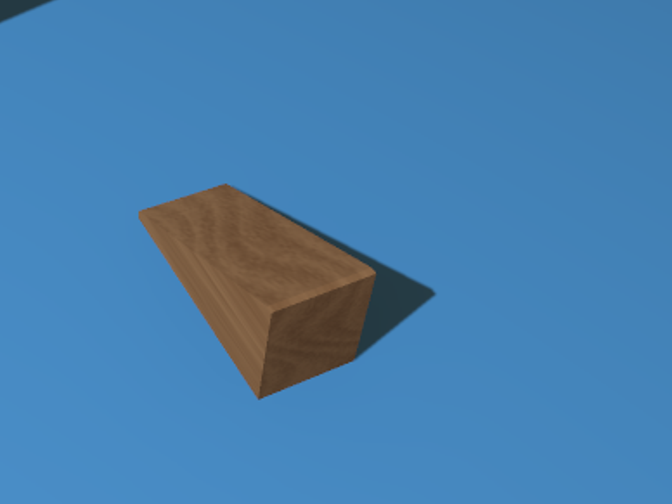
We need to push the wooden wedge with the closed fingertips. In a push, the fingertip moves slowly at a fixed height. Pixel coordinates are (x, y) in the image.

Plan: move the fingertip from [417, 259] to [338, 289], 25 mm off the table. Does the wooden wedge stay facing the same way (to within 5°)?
No.
